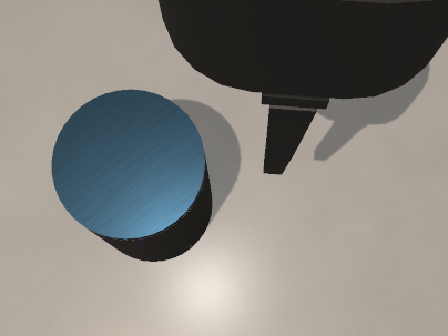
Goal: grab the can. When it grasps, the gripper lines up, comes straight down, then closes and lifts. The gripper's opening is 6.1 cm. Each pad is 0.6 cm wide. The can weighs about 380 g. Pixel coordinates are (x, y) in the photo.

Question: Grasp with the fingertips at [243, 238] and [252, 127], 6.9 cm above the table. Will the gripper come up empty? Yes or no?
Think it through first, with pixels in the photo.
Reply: Way in: clear.
Between the pads: nothing. They close 1.8 cm to the side of it.
Answer: Yes
